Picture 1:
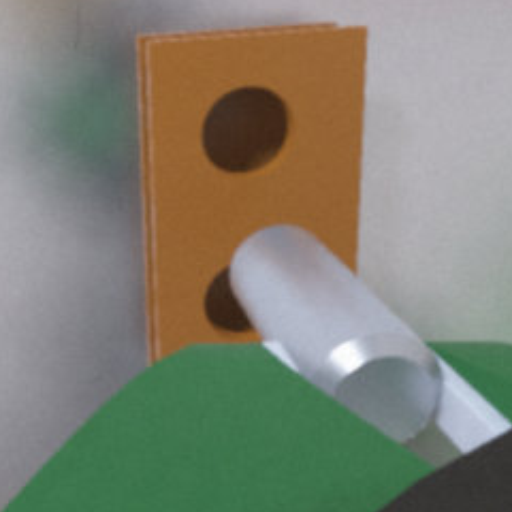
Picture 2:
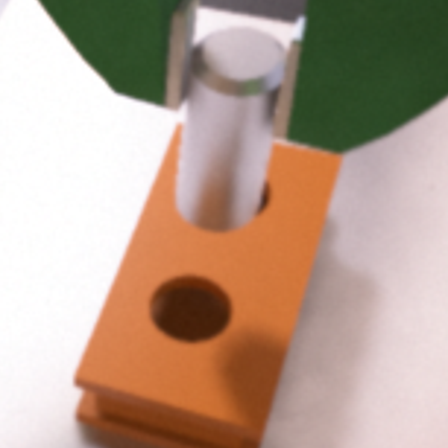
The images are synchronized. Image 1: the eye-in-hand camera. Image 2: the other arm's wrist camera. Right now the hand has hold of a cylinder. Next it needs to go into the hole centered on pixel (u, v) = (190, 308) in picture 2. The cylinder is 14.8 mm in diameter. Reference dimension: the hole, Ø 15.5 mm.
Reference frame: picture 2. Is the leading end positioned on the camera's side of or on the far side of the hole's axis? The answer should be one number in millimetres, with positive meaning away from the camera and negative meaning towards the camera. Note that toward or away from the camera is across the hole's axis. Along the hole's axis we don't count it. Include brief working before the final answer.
Picture 2: leading end at (216, 205), hole at (190, 308)
Picture 1: leading end at (275, 266), hole at (247, 301)
Let g be the gap along the axis, d the offset away from picture 2's camera, and s the offset to the right in picture 2
s ≈ 2.1 mm
In picture 2 it looks 19.1 mm out along the axis: 0.57 g + 0.82 d - 0.01 s = 19.1
In picture 1 it looks -2.4 mm out along the axis: 0.45 g - 0.83 d + 0.32 s = -2.4
Solving: g = 15.9 mm, d = 12.3 mm
Final answer: 12.3

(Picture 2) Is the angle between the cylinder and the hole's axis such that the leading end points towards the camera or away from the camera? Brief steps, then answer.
Leading end at (216, 205)
30 mm back along its center line: (235, 88)
If it were straight, that would be at (233, 81)
The difference has a component of 6.4 px towards the camera
At about 4.5 px/mm, that's 6.4 / 4.5 = 1.4 mm
Its tail end leans asin(1.4 / 30) = 3° that way, so its leading end points away from the camera
Final answer: Away

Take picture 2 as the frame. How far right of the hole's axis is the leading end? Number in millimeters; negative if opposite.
2.1
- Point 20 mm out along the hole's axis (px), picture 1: (281, 352)
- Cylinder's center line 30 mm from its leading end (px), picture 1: (354, 366)
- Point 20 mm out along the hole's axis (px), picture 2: (198, 242)
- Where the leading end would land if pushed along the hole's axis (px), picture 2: (208, 258)
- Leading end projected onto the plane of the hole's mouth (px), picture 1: (248, 234)
